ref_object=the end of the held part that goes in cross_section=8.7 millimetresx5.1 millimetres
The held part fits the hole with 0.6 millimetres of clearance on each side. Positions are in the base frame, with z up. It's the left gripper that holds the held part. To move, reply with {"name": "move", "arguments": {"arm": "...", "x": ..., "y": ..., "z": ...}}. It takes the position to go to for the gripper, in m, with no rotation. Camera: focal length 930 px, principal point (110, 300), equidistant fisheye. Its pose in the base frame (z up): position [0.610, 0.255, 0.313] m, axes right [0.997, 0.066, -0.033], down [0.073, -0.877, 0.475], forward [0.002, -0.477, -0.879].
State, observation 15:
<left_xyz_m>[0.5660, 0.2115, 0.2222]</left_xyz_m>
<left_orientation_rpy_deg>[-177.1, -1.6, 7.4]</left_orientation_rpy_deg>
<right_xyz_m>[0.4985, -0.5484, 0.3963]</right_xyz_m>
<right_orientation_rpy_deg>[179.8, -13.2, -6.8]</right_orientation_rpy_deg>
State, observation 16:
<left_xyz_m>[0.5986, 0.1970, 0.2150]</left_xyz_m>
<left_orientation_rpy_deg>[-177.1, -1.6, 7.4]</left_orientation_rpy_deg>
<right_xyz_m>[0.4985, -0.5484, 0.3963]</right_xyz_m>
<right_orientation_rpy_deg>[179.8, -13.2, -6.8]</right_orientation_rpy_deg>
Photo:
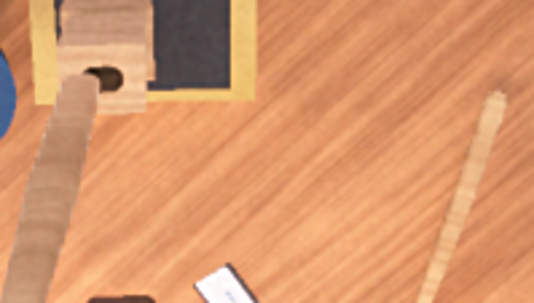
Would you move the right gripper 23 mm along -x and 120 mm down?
{"name": "move", "arguments": {"arm": "right", "x": 0.4755, "y": -0.5484, "z": 0.2763}}

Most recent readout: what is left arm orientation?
[-177.1, -1.6, 7.4]

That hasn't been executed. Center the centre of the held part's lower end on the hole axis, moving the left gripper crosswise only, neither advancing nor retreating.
{"name": "move", "arguments": {"arm": "left", "x": 0.6027, "y": 0.1958, "z": 0.2150}}
